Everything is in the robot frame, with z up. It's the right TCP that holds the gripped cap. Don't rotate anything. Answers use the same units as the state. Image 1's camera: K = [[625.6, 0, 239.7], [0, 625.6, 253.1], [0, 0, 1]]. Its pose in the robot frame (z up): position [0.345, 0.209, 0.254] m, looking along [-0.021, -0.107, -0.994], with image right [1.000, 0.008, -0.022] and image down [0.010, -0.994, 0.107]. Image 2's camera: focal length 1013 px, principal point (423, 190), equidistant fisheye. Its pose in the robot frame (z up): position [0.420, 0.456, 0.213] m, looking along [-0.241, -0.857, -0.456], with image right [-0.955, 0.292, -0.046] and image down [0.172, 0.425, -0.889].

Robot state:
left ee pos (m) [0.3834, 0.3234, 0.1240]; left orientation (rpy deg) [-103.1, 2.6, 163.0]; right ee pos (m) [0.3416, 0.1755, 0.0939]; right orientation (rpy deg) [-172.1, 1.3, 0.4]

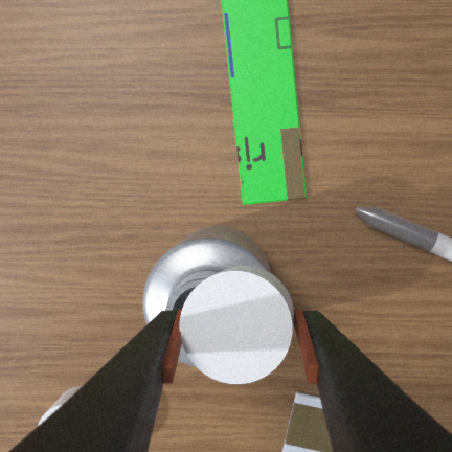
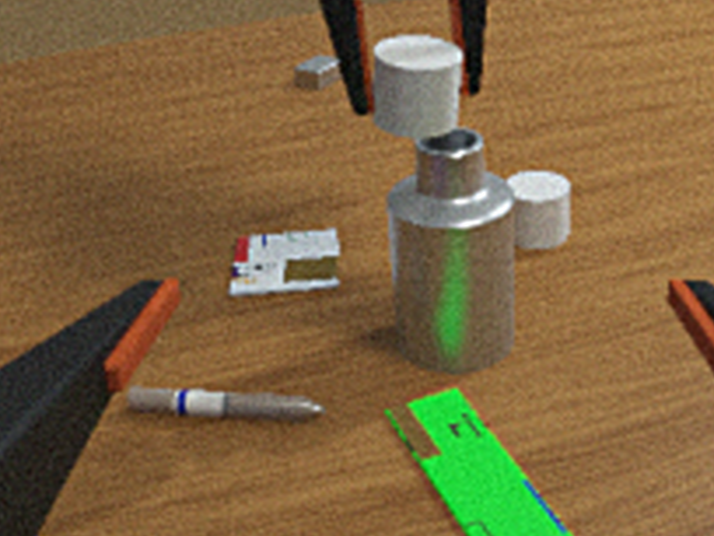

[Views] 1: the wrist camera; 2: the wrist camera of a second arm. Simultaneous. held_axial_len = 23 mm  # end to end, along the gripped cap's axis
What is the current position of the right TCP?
[0.3416, 0.1755, 0.0939]

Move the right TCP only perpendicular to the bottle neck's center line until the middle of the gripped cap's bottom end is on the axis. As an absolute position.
[0.3297, 0.1725, 0.0939]
